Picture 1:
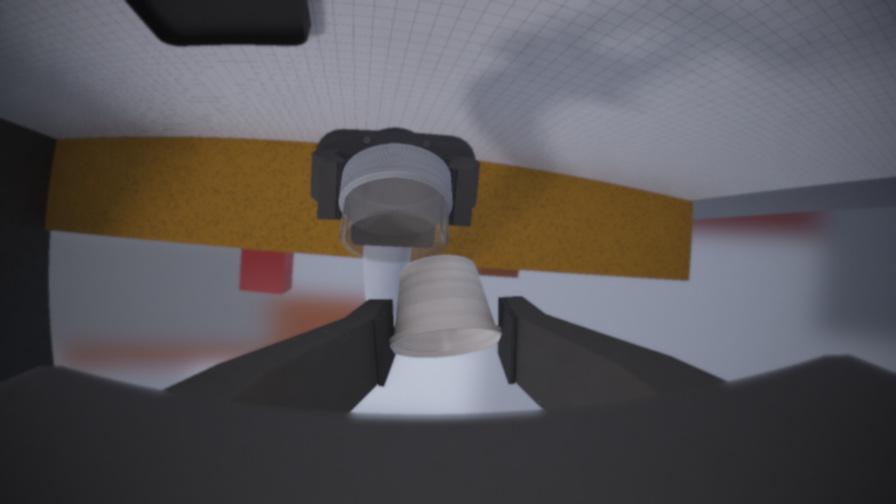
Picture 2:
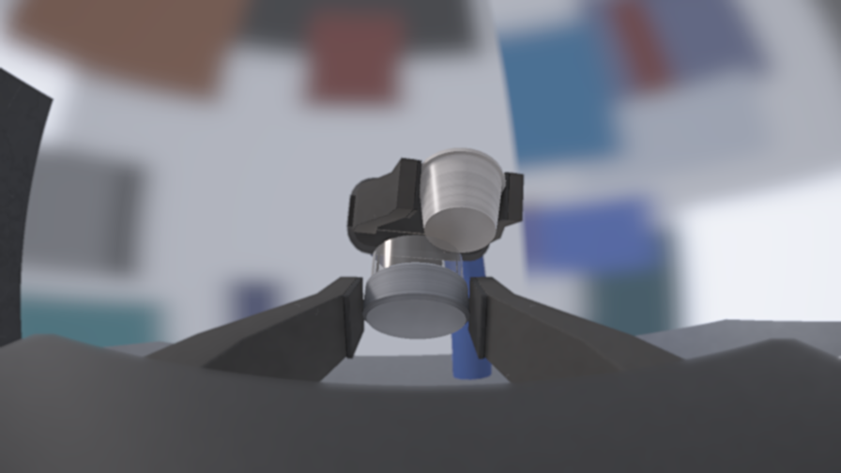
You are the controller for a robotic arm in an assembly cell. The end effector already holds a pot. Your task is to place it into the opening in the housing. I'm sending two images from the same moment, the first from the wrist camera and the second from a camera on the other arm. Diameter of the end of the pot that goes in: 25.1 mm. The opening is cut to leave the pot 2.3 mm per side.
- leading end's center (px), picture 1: (438, 272)
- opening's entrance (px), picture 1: (394, 240)
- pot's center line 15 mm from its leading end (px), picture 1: (442, 315)
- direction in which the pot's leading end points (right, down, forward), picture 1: [-0.11, -0.88, 0.46]
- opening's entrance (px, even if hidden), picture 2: (417, 262)
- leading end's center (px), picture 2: (460, 231)
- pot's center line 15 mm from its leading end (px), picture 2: (460, 200)
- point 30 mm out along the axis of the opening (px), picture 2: (418, 201)
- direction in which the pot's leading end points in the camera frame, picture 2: [-0.08, 0.79, -0.61]
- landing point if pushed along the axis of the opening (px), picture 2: (460, 241)
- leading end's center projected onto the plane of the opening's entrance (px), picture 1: (437, 260)

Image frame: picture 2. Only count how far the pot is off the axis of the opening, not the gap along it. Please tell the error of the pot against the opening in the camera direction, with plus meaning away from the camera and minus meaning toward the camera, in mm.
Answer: -12 mm

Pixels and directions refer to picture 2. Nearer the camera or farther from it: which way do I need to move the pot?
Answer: Farther from it.

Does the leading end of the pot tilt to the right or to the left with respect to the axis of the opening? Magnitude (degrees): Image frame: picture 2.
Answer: left, 4°

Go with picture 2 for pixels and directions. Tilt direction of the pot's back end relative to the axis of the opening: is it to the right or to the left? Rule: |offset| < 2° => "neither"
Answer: right
